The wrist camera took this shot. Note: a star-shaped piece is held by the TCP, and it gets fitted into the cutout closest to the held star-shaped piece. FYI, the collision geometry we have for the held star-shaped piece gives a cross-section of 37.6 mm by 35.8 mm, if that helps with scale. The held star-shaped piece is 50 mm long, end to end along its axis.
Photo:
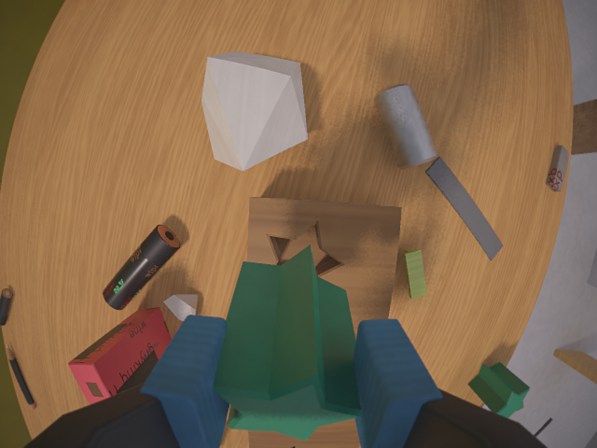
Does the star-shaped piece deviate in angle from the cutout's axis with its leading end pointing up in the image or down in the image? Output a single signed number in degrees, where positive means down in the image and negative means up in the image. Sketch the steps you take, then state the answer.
Leading end at (290, 287)
30 mm back along its center line: (287, 354)
If it were straight, that would be at (289, 323)
The difference has a component of 35.1 px down in the image
At about 3.22 px/mm, that's 35.1 / 3.22 = 10.9 mm
Its rear end leans asin(10.9 / 30) = 21° that way, so its leading end points up in the image
Final answer: -21
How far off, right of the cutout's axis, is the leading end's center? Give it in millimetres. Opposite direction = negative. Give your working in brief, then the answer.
Leading end at (290, 287), cutout at (301, 261)
Gap along the axis ≈ 41.0 mm
Pushed straight in, it lands at (291, 261)
Its miss has a component of 9.4 px left
Scale that way ≈ 2.01 px/mm
Offset = 9.4 / 2.01 = 4.7 mm
Final answer: -4.7
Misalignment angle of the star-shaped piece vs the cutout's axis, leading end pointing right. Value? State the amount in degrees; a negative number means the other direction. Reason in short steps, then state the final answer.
Leading end at (290, 287)
30 mm back along its center line: (287, 354)
If it were straight, that would be at (289, 323)
The difference has a component of 1.9 px left
At about 3.77 px/mm, that's 1.9 / 3.77 = 0.5 mm
Its rear end leans asin(0.5 / 30) = 1° that way, so its leading end points right
Final answer: 1
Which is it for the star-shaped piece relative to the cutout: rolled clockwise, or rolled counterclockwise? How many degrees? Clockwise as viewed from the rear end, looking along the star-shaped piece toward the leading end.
counterclockwise, 2 degrees
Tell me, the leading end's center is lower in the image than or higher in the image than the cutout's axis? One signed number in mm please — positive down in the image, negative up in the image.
-0.1
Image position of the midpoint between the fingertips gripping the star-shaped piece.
(291, 359)
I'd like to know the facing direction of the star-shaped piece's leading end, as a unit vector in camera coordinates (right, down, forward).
[0.01, -0.45, 0.89]
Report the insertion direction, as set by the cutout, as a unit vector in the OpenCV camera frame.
[-0.01, -0.09, 1.00]
